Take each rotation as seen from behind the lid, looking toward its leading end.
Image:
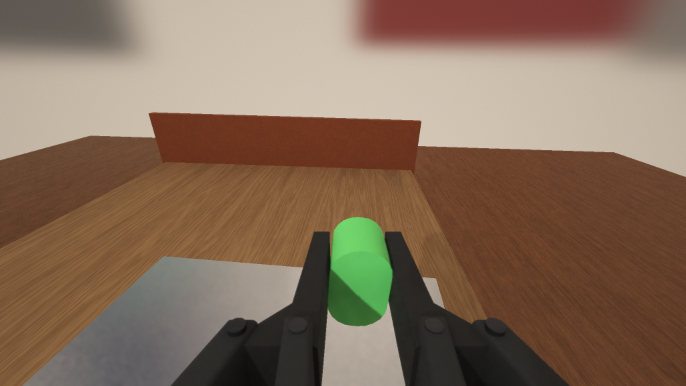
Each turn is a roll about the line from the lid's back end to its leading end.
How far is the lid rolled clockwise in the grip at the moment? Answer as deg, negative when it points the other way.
+4.2
